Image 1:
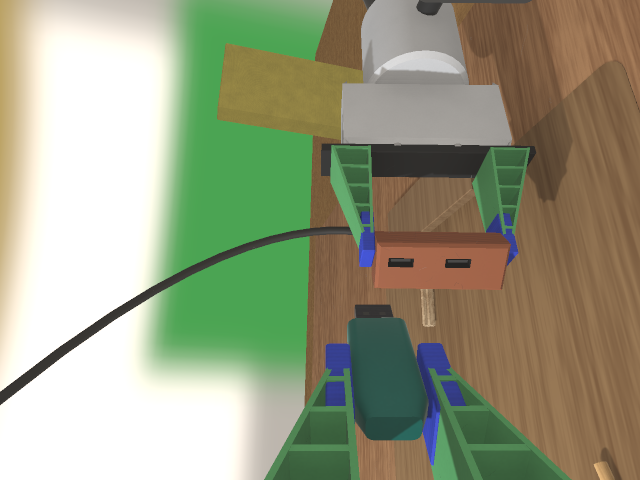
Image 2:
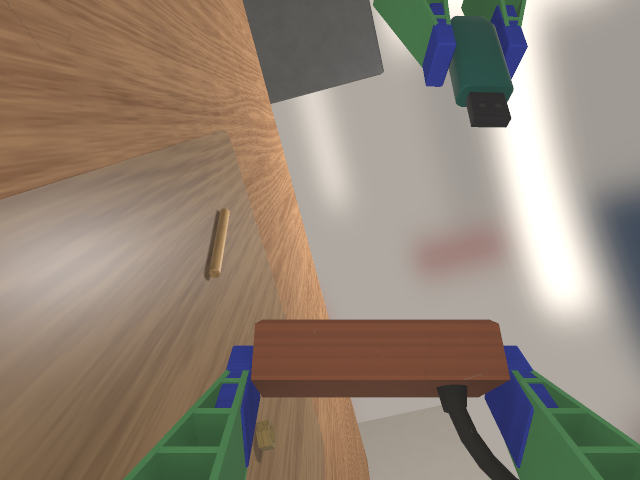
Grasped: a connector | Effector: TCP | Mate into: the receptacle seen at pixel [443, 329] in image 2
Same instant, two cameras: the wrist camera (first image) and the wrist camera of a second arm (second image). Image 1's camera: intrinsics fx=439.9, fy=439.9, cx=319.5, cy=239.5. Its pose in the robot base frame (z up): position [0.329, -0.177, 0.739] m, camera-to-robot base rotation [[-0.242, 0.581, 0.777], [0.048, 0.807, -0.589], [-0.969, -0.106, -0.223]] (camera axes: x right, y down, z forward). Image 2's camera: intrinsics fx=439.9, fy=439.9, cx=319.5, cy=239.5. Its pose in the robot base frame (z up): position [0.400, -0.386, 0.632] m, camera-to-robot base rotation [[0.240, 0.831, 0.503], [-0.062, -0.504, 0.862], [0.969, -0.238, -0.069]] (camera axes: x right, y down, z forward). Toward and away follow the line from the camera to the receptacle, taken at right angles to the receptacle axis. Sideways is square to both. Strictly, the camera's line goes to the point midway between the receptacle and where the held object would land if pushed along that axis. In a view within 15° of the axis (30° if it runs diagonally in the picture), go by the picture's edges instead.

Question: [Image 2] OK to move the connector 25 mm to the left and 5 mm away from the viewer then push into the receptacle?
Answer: Yes. It's already straight, so go ahead.

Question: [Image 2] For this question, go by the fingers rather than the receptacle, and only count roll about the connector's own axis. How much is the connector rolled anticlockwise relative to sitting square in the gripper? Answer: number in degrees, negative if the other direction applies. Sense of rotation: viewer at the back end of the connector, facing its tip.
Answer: 0
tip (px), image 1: (372, 309)
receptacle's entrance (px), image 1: (400, 262)
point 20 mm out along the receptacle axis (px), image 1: (408, 282)
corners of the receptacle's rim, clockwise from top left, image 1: (388, 258), (414, 258), (413, 267), (387, 267)
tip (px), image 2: (491, 123)
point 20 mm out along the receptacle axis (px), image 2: (434, 266)
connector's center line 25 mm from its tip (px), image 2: (477, 71)
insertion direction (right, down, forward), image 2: [0.00, 0.87, -0.49]
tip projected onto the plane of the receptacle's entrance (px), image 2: (539, 312)
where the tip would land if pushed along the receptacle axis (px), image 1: (358, 235)

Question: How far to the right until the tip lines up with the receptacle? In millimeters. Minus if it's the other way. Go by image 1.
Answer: 16
